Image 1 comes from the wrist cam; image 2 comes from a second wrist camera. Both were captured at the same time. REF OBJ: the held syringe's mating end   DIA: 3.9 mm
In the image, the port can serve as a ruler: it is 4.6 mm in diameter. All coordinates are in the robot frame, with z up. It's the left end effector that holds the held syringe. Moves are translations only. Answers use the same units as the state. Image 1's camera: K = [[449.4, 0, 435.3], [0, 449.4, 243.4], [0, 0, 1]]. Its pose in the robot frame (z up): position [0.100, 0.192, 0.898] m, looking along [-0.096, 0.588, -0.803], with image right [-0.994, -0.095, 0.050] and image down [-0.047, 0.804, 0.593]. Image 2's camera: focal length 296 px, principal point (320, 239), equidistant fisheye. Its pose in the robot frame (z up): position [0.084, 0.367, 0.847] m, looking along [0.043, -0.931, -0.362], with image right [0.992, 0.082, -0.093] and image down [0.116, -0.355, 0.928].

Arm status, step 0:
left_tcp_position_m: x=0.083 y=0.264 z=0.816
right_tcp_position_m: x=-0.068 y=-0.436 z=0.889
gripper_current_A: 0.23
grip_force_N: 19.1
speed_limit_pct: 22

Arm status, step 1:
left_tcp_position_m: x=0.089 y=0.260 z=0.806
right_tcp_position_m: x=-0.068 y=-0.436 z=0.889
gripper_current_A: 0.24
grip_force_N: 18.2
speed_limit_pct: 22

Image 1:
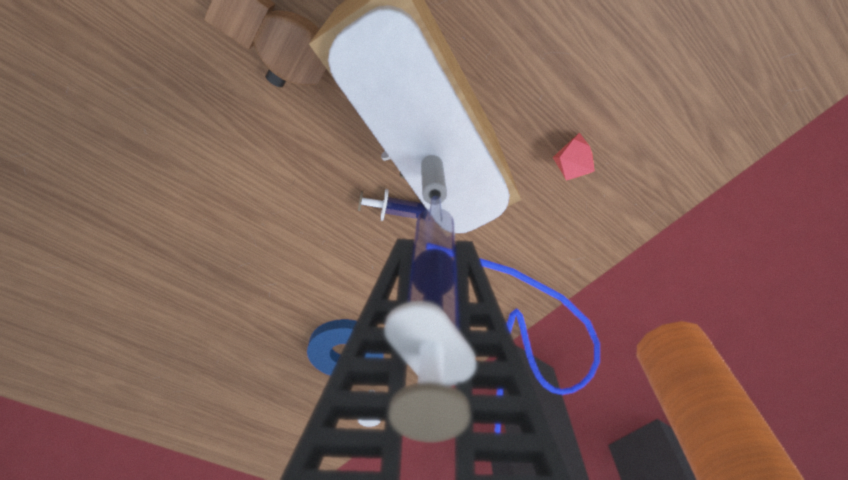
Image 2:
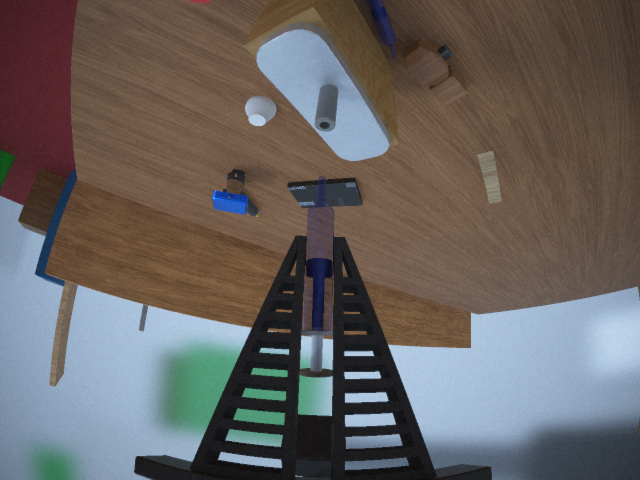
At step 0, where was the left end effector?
x=0.083 y=0.264 z=0.816
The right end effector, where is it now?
x=-0.068 y=-0.436 z=0.889
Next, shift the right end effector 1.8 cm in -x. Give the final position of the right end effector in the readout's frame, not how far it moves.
x=-0.086 y=-0.436 z=0.889
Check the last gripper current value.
0.24 A
